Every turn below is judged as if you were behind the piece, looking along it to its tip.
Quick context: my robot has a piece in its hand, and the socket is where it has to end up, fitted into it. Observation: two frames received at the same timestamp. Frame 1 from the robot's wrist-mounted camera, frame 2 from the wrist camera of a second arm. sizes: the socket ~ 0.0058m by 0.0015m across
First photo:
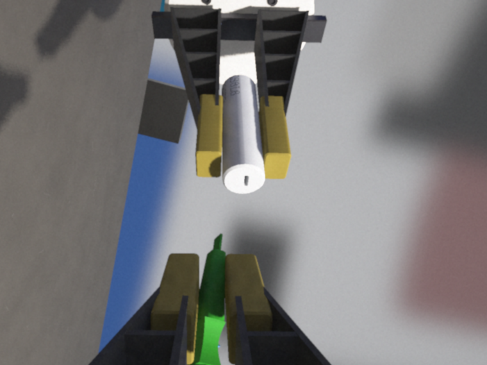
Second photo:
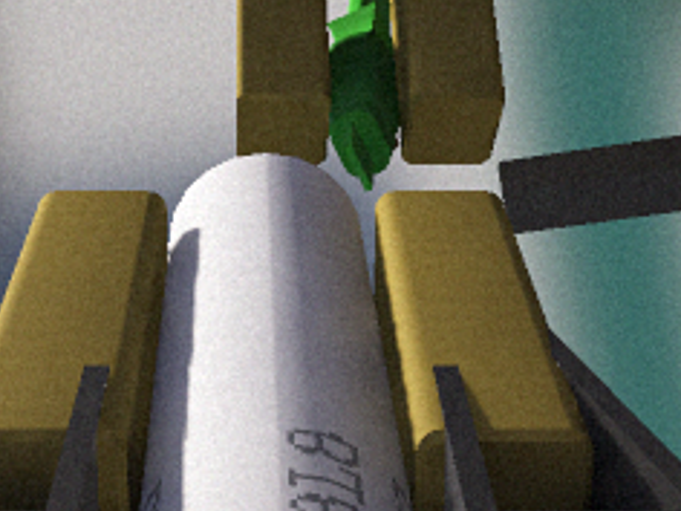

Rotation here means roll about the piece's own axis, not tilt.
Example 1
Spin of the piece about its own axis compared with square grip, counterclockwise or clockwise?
Clockwise
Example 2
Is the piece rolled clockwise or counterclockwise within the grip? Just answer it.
Clockwise
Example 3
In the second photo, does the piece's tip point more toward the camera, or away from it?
Toward
